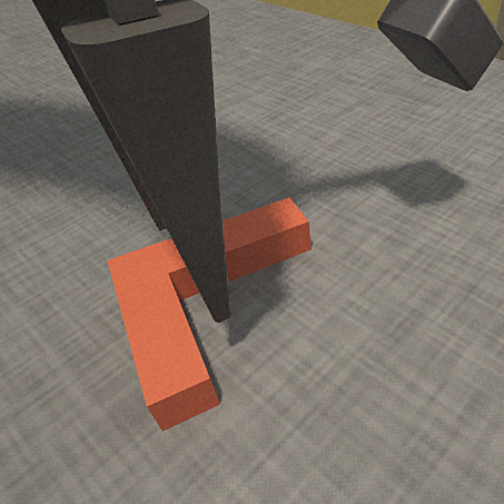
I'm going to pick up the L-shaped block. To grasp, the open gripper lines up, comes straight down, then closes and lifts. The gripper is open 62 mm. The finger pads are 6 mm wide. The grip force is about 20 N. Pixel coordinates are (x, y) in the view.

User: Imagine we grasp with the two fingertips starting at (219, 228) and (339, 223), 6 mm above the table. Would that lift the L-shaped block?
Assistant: No
